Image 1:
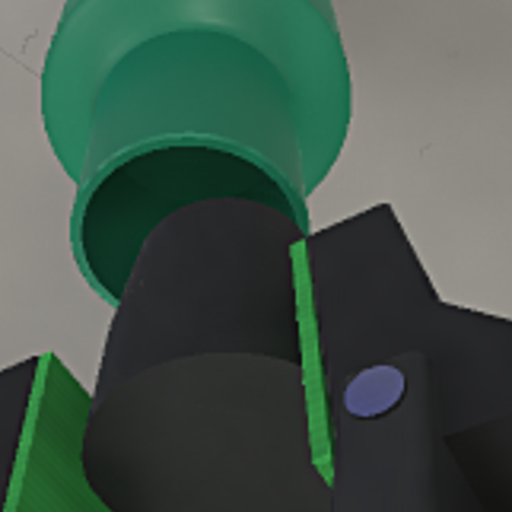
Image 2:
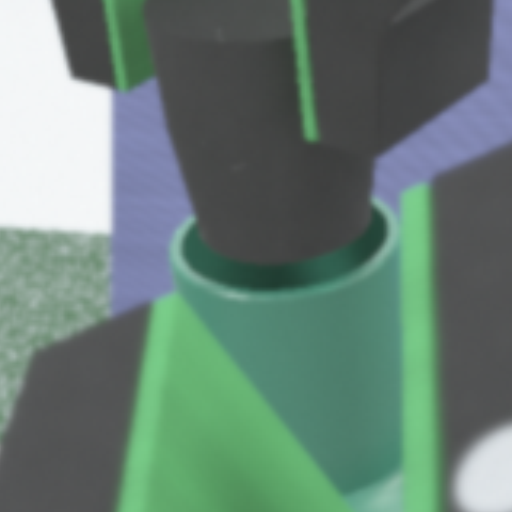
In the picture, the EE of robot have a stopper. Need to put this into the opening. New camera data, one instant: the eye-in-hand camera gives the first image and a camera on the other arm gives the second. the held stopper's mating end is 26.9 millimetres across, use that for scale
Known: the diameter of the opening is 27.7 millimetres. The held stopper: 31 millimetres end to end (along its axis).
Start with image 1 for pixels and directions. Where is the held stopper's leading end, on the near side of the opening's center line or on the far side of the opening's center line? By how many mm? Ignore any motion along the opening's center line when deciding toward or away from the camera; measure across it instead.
1.2 mm to the far side
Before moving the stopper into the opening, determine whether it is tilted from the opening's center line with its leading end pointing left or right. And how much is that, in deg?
0.0°
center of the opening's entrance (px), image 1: [189, 240]
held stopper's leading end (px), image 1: [226, 273]
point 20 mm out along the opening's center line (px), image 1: [184, 343]
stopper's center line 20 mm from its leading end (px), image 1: [227, 384]
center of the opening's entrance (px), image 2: [284, 236]
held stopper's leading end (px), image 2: [285, 219]
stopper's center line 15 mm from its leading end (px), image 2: [273, 114]
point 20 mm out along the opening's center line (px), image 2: [269, 99]
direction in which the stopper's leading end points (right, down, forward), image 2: [0.07, 0.89, 0.45]
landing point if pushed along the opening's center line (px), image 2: [289, 253]
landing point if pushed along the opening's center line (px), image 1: [226, 249]
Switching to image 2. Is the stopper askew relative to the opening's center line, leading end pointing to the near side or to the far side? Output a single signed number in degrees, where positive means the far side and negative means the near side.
0.0
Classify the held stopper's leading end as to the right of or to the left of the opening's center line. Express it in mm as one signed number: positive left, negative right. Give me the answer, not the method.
-0.3
